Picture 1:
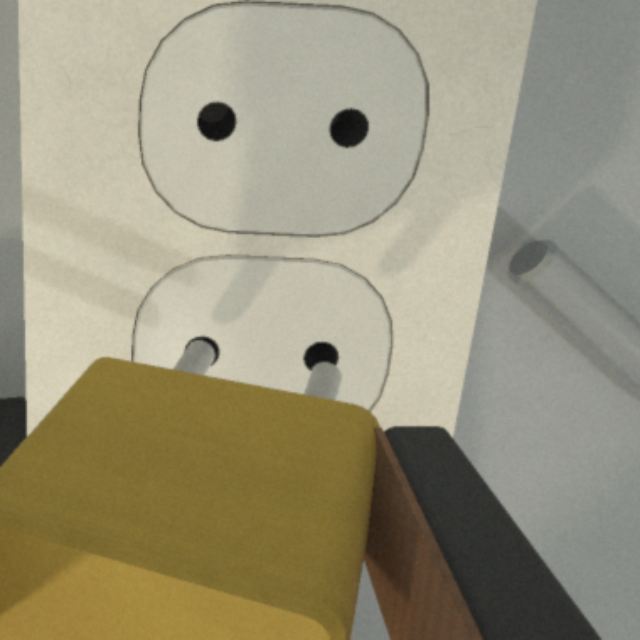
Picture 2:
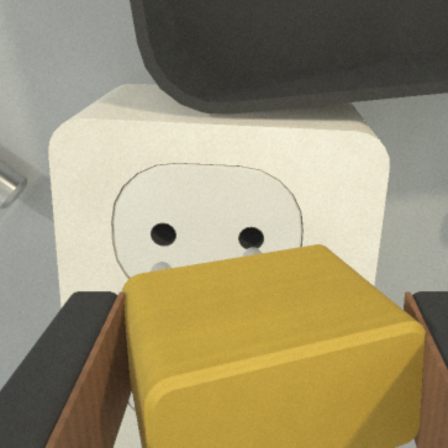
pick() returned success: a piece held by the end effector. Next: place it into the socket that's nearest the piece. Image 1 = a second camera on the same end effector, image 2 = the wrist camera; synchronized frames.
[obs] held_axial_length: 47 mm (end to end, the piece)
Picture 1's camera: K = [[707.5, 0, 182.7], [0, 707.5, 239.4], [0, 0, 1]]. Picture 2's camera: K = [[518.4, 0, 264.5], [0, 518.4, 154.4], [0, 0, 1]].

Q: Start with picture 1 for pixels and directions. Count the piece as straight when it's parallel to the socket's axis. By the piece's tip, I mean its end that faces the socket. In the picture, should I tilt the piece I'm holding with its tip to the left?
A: Yes

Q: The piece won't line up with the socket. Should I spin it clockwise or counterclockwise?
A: Spin it 2.8° clockwise.

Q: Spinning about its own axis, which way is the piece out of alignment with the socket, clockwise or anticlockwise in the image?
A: It's out anticlockwise.

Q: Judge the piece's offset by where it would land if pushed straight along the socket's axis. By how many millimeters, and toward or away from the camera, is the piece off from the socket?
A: 2.6 mm toward the camera.
